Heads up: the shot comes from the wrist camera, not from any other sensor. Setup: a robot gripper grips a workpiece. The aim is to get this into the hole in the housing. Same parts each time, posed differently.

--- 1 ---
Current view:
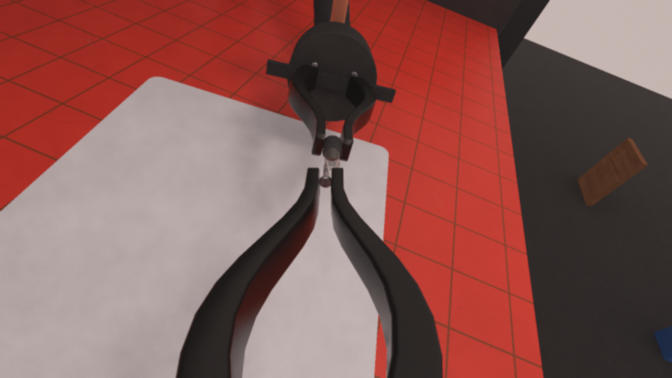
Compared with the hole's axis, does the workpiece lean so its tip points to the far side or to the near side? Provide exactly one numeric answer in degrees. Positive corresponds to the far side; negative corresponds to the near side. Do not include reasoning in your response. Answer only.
4
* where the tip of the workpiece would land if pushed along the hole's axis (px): (327, 157)
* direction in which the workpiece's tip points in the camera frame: [0.01, -0.55, 0.84]

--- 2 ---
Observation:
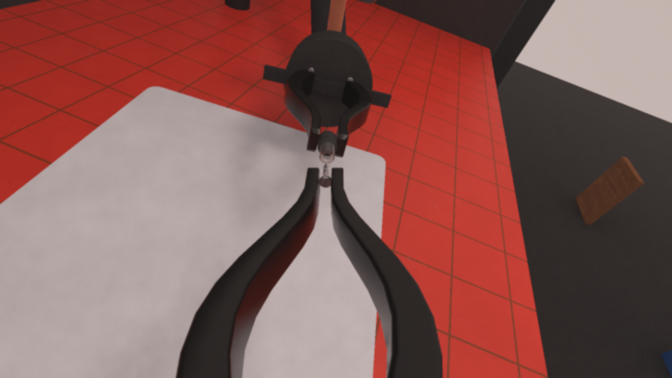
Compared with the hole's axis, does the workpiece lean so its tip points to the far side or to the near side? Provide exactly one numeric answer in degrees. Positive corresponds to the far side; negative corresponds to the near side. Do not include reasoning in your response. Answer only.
0
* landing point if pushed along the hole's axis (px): (326, 157)
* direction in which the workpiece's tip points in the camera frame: [0.00, -0.54, 0.84]
